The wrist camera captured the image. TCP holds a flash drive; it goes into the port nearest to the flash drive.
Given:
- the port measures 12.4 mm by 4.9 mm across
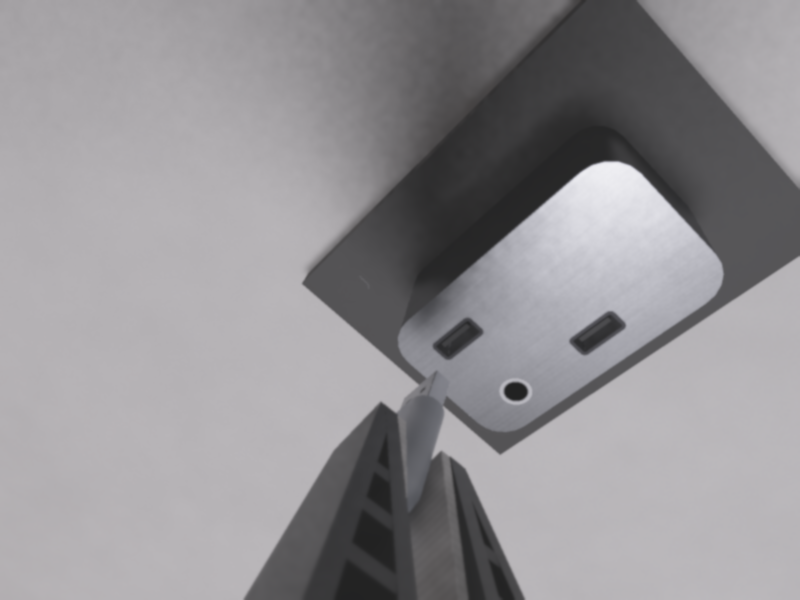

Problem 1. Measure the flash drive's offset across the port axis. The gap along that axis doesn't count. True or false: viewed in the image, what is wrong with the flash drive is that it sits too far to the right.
False
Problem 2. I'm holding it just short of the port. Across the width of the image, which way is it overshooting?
To the left.
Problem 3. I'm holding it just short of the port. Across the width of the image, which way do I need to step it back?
To the right.
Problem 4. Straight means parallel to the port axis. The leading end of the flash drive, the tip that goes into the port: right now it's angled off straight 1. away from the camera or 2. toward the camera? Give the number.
1
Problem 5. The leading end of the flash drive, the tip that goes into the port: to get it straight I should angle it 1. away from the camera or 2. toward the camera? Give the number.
2
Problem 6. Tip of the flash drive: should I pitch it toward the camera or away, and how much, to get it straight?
Toward, 4°
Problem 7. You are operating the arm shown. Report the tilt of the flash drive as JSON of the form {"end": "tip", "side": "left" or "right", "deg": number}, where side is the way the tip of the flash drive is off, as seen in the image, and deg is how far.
{"end": "tip", "side": "right", "deg": 4}
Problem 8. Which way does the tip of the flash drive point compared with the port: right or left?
Right
